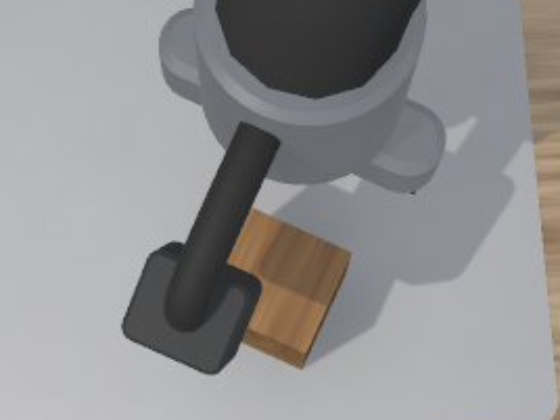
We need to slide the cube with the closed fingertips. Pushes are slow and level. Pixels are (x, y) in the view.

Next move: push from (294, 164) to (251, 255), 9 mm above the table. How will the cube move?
It slides, and turns counterclockwise by about 15° (seen from above).
